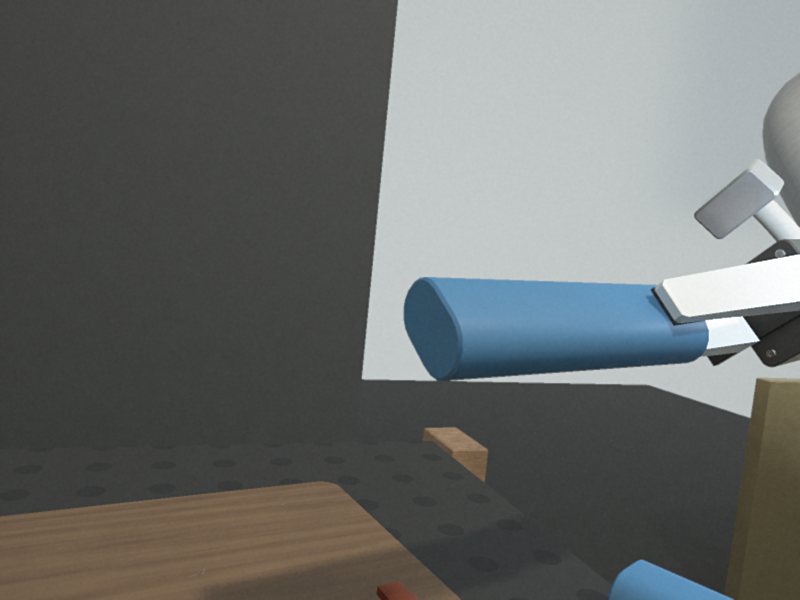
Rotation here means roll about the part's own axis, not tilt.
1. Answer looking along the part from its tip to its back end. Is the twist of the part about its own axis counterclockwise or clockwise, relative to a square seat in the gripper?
Counterclockwise
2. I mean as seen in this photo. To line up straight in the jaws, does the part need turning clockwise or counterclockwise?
Clockwise
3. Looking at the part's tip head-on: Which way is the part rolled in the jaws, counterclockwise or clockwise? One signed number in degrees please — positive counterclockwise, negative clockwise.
+13
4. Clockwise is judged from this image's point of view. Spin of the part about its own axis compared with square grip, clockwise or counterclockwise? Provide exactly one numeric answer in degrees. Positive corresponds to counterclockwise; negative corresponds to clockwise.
+13
